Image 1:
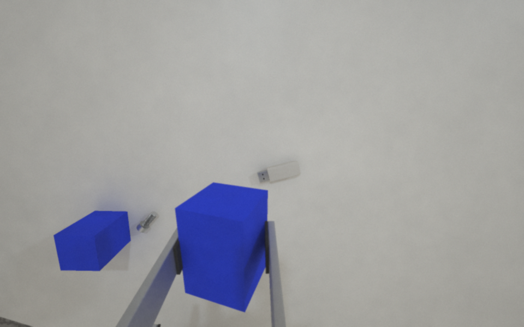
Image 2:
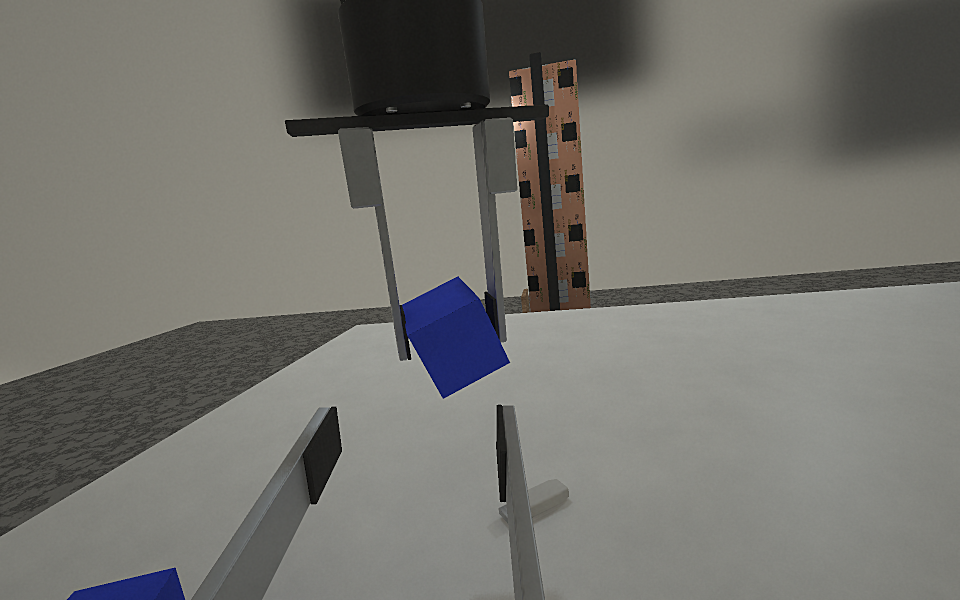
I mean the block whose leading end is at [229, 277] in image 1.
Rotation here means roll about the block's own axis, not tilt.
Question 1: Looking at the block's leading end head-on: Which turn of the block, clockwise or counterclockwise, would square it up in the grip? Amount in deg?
Clockwise, 19 degrees
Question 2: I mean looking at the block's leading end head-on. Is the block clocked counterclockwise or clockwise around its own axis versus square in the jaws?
Counterclockwise
